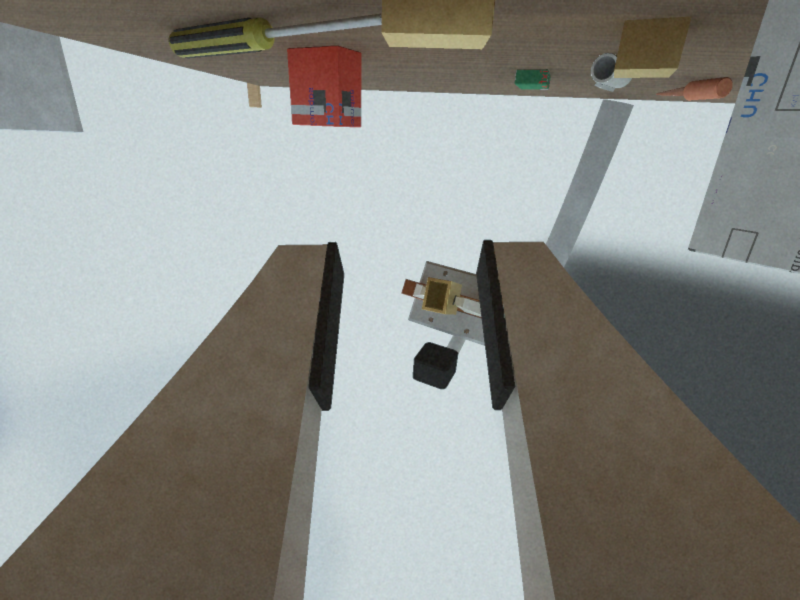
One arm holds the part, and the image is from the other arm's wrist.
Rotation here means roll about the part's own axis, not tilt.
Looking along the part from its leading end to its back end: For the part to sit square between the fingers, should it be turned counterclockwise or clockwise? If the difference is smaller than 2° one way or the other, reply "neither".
Clockwise
